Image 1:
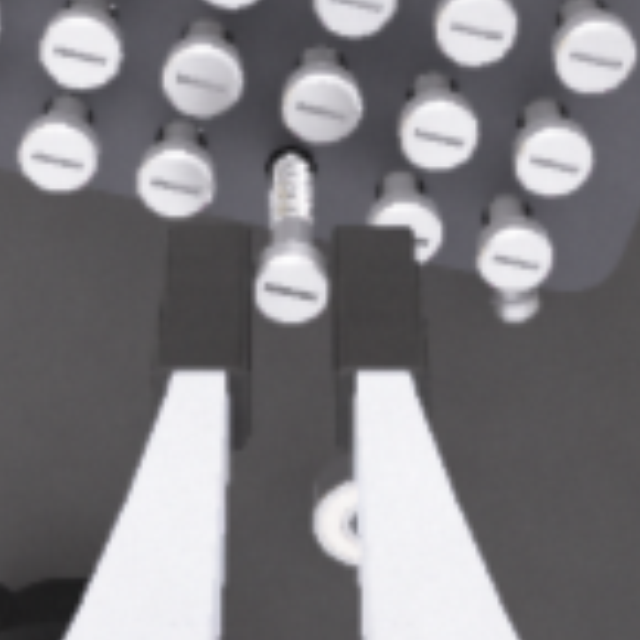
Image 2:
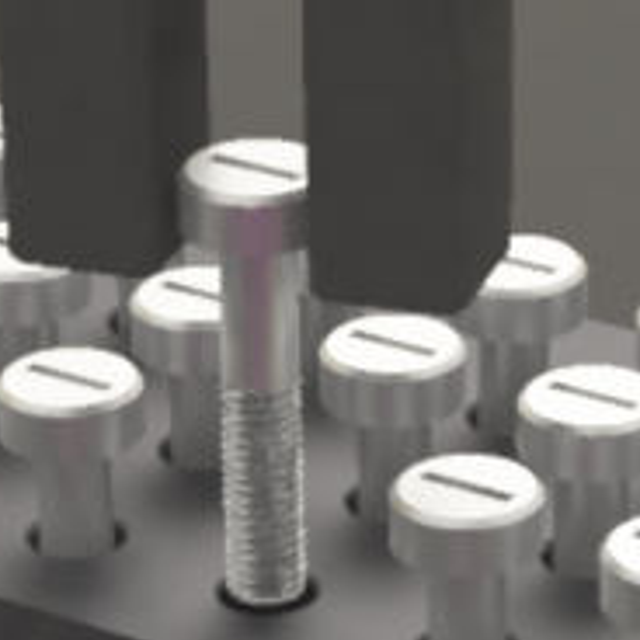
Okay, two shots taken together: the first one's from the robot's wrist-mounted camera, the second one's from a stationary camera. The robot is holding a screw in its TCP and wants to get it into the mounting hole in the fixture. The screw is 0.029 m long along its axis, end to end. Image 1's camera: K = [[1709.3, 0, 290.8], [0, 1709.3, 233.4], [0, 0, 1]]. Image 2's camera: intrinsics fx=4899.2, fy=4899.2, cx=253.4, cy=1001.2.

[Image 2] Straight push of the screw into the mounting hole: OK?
Yes. It's lined up and straight, so push it straight in.
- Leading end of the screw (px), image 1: [291, 171]
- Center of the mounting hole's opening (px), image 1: [291, 168]
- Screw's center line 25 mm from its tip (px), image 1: [291, 275]
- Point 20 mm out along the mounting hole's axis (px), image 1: [291, 250]
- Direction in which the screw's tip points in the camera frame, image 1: [0.00, -0.53, 0.85]
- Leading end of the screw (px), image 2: [266, 588]
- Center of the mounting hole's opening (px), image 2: [267, 590]
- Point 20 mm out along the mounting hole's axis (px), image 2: [259, 301]
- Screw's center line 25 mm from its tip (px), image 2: [256, 222]
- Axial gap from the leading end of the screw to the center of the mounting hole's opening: 0 mm
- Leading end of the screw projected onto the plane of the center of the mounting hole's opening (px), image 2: [266, 592]
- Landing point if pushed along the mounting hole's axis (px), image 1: [291, 170]
